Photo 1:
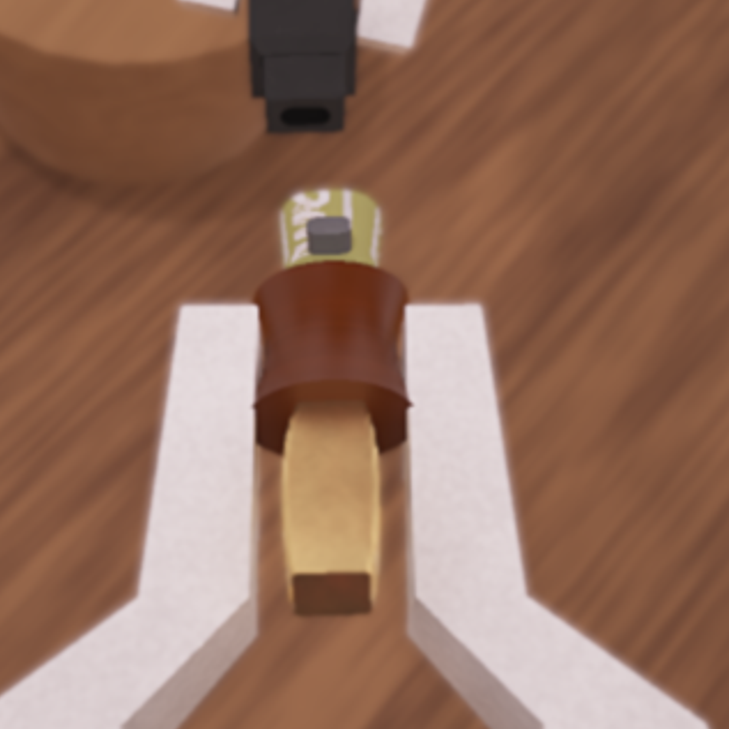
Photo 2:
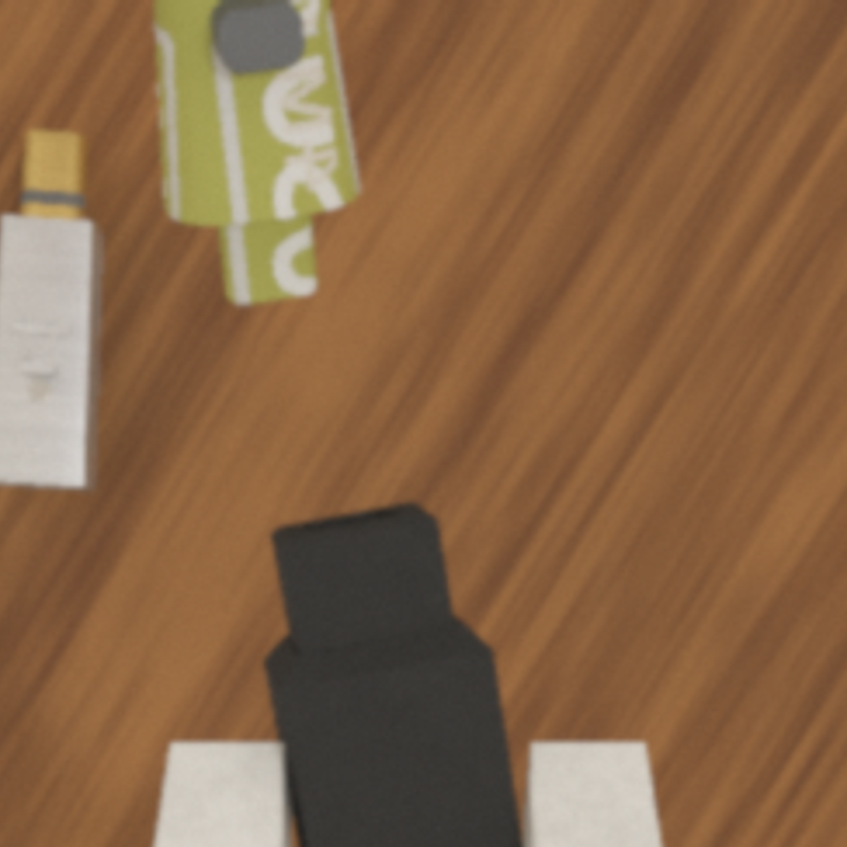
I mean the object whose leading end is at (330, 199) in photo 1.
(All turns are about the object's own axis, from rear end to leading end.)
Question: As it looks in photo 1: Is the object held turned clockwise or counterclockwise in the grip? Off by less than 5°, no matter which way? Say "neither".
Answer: neither
